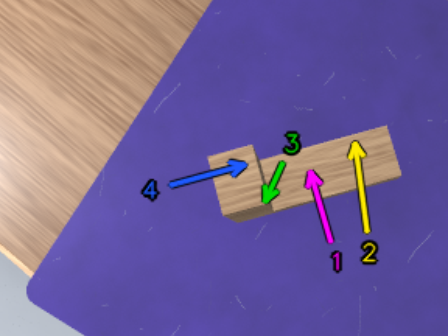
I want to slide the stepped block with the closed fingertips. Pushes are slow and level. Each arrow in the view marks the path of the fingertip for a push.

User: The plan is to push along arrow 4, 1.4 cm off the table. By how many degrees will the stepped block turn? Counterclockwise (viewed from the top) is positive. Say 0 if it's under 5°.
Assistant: -15

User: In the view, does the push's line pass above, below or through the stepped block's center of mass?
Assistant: Above it

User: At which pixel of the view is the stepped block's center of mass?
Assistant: (283, 179)

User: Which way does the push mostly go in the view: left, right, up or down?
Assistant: right

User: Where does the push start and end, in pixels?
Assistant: From (171, 184) to (243, 165)
